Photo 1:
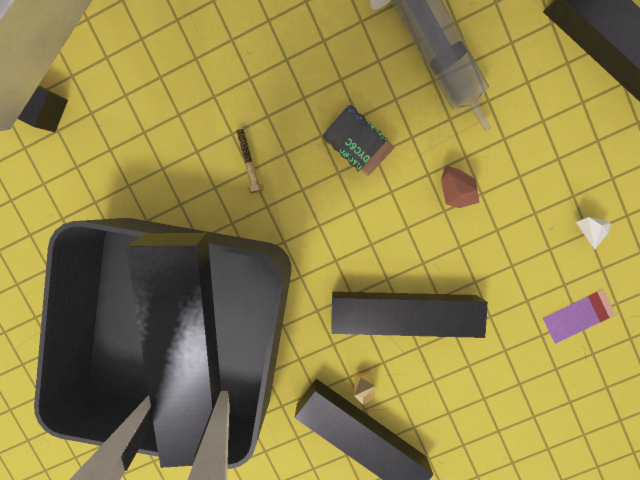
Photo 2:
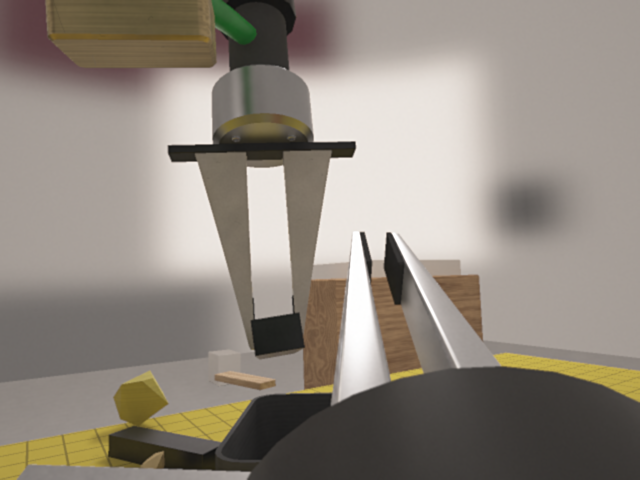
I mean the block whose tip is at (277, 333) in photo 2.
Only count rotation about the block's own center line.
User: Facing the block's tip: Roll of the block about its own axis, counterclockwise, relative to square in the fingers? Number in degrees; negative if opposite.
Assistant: 5

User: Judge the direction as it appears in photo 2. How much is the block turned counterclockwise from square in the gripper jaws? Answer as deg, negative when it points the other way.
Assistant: 5

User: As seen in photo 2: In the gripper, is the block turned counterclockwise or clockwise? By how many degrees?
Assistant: 5° counterclockwise
